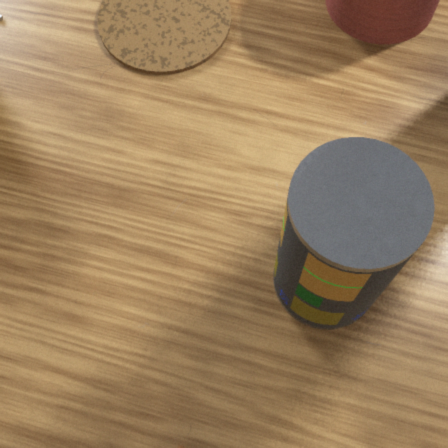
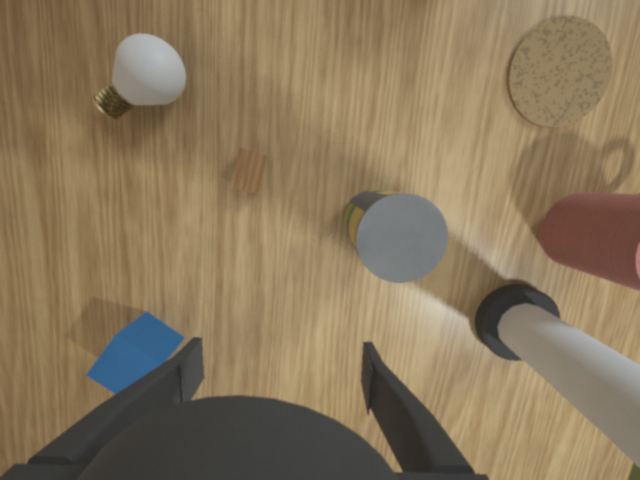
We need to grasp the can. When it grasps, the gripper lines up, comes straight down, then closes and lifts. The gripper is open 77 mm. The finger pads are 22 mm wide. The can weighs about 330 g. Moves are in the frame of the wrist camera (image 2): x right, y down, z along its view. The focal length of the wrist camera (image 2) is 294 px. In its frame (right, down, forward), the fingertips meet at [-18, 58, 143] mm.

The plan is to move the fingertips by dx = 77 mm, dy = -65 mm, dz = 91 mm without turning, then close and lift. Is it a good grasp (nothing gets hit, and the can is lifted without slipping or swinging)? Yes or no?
Yes

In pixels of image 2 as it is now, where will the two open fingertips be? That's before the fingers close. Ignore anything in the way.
[346, 230] and [442, 233]

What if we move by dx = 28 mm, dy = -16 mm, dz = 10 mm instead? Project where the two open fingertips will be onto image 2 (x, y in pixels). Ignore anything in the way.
[265, 318] and [412, 322]

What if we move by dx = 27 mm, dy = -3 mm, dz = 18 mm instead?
[266, 339] and [406, 342]

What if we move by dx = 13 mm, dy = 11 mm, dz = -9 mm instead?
[223, 390] and [392, 394]

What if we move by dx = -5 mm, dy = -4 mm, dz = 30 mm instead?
[215, 331] and [346, 334]

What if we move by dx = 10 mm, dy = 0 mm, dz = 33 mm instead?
[241, 335] and [370, 339]

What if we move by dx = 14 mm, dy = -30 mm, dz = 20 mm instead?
[243, 289] and [381, 293]

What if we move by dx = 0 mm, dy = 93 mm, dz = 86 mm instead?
[247, 433] and [346, 436]

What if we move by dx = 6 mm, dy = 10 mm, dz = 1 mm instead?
[216, 376] and [373, 380]
